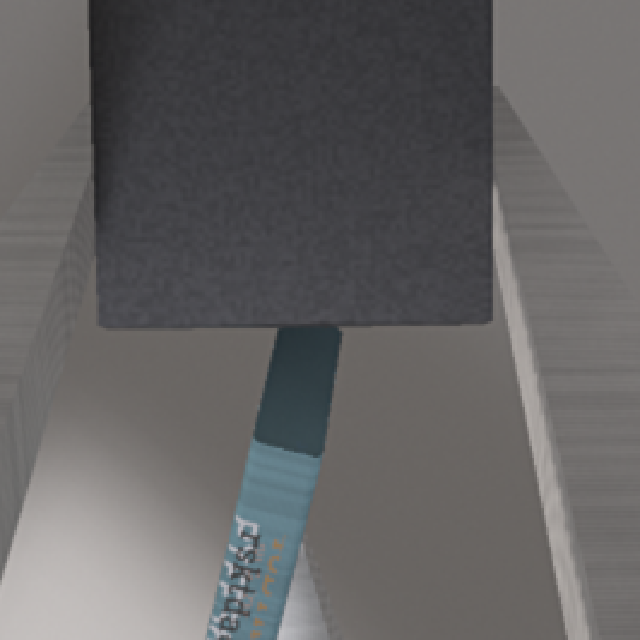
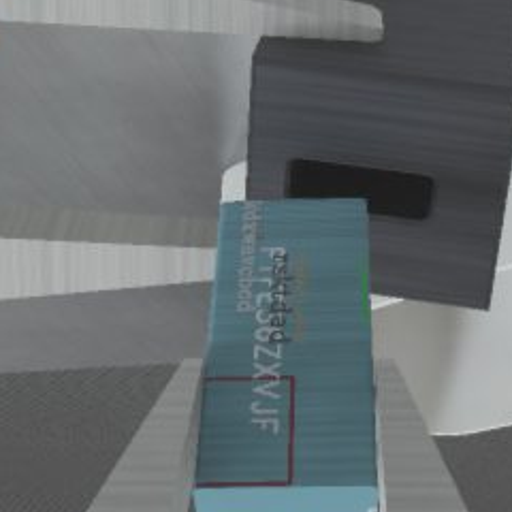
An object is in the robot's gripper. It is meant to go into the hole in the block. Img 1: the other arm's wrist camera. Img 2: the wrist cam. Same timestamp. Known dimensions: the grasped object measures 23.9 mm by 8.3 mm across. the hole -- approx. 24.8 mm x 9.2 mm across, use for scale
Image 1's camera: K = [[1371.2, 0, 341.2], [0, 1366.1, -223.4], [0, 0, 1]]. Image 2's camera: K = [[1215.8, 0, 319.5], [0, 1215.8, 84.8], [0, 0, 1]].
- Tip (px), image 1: [300, 381]
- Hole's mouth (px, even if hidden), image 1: [296, 252]
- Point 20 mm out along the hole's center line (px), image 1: [299, 401]
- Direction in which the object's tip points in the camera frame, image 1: [0.21, -0.95, -0.25]
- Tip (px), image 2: [294, 217]
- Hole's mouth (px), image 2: [359, 191]
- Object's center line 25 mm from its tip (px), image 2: [291, 337]
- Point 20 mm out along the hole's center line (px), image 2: [345, 255]
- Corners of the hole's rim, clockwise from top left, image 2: [290, 159], [434, 178], [428, 224], [287, 205]
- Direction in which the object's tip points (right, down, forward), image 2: [0.00, -0.63, 0.78]
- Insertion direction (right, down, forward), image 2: [0.14, -0.43, 0.89]
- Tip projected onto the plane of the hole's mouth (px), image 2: [305, 181]
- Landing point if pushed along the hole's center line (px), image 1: [298, 287]

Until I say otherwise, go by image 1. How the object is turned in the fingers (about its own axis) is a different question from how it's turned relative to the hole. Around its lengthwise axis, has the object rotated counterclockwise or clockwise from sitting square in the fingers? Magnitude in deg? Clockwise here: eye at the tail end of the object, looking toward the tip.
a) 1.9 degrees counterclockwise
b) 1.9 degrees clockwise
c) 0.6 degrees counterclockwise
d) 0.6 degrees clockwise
a

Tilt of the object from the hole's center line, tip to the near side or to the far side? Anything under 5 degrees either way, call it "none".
Near side

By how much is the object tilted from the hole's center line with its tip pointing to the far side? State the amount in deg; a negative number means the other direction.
-9.4

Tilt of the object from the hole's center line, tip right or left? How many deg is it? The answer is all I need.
Right, 12.4 degrees

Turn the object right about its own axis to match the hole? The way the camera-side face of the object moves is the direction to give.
Yes

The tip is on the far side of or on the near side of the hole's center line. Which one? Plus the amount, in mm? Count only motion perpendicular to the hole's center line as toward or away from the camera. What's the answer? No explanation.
Near side, 10 mm

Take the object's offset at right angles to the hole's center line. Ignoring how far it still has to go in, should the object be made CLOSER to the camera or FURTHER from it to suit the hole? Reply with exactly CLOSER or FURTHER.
FURTHER

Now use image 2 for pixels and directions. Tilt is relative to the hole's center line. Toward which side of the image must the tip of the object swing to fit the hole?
Right

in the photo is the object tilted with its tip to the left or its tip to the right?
left
